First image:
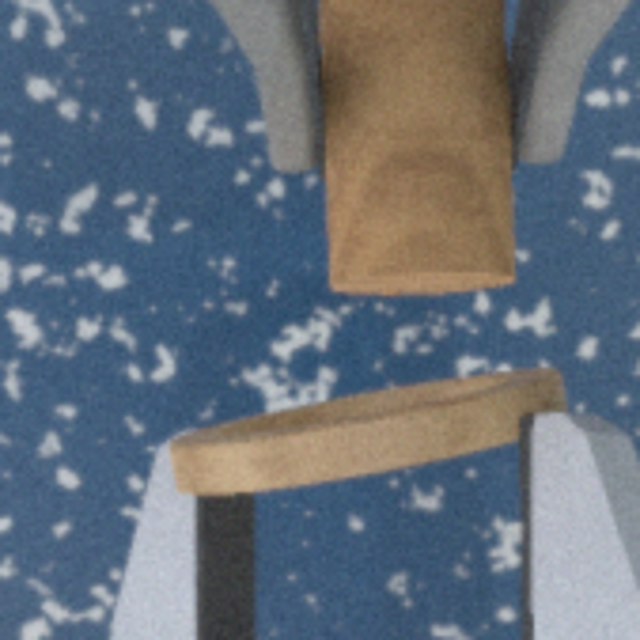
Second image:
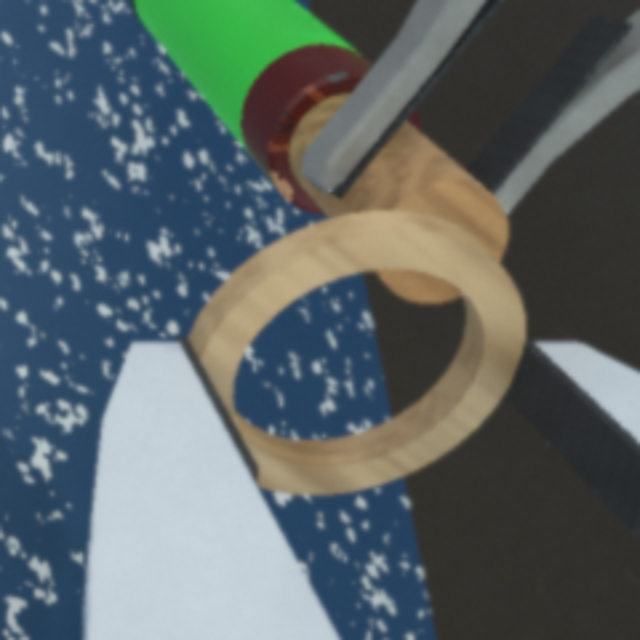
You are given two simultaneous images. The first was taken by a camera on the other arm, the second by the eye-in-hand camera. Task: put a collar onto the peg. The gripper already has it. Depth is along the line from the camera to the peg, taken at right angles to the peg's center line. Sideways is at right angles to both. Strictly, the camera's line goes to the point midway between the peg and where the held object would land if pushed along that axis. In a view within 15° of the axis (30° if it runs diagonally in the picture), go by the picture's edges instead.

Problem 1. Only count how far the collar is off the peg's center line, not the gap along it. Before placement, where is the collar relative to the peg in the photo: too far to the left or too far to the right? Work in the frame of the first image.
It's too far to the left.
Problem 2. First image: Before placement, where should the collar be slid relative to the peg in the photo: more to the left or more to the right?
It should be slid more to the right.
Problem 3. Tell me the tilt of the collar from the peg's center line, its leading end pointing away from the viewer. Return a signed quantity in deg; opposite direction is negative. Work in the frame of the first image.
-6
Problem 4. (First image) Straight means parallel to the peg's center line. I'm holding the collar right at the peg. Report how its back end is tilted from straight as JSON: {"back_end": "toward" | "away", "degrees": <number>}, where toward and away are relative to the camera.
{"back_end": "away", "degrees": 6}
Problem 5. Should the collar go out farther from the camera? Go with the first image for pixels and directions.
No
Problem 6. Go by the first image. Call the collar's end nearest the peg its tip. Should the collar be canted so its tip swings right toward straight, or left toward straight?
Right
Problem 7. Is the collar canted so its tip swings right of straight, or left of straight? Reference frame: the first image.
Left
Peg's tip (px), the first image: [423, 284]
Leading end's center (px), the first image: [363, 404]
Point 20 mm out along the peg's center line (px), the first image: [433, 551]
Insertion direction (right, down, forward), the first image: [-0.04, -1.00, 0.00]
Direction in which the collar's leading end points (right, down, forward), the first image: [-0.18, -0.98, -0.11]
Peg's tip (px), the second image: [441, 243]
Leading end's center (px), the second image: [343, 347]
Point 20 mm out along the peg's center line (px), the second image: [533, 335]
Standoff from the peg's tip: 8.3 mm
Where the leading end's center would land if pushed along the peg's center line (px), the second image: [315, 309]
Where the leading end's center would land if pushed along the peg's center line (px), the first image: [359, 304]
